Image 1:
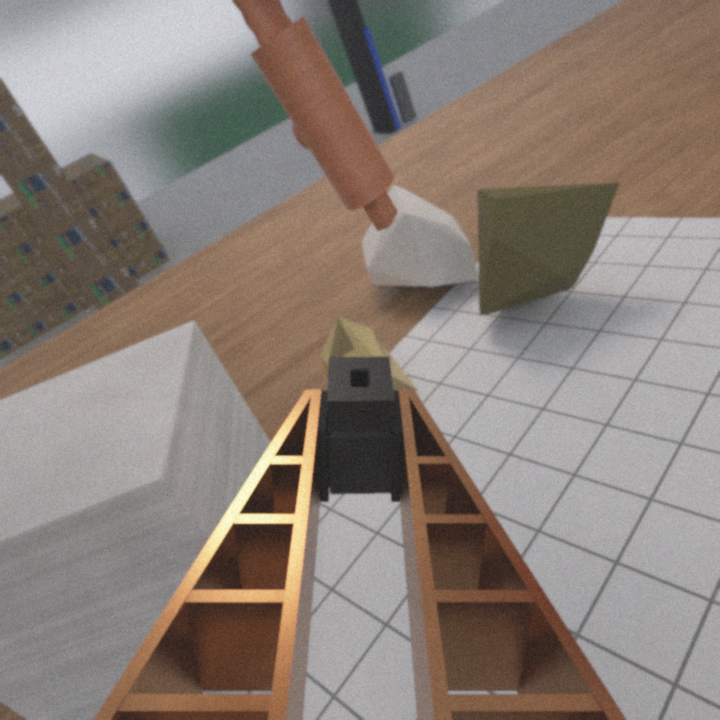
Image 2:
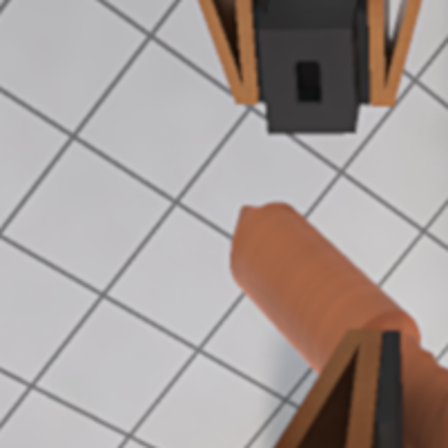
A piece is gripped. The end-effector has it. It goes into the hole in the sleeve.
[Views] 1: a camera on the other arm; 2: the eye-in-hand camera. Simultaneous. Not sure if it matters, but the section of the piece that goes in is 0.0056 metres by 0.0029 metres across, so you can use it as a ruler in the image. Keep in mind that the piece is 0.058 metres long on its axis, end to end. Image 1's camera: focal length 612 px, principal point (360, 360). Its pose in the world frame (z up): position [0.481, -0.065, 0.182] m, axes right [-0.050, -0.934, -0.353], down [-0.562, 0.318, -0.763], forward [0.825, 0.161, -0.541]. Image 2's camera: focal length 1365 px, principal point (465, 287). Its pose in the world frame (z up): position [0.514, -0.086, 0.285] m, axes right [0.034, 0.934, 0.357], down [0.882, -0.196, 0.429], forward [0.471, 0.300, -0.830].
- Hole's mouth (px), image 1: (360, 377)
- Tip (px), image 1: (387, 221)
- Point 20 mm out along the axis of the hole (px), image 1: (360, 280)
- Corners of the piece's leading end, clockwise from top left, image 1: (385, 216), (398, 210), (390, 226), (376, 232)
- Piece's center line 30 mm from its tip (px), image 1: (289, 56)
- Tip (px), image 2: (245, 226)
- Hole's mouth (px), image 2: (308, 83)
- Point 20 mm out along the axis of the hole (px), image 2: (291, 145)
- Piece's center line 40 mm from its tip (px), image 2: (413, 396)
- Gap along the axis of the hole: 28 mm
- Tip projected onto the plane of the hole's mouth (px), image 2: (274, 130)
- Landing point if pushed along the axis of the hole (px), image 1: (384, 358)

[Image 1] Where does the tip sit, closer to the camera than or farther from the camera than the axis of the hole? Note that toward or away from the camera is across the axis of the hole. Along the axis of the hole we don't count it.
Farther

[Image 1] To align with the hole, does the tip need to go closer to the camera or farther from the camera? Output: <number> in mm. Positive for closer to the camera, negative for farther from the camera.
7

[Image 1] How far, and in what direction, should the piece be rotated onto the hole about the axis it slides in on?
22 degrees counterclockwise

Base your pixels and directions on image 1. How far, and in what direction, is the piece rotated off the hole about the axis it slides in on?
22 degrees clockwise

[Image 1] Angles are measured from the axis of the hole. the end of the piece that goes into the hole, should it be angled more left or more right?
left

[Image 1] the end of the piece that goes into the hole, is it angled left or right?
right

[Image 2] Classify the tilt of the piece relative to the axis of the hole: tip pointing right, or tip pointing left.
Left
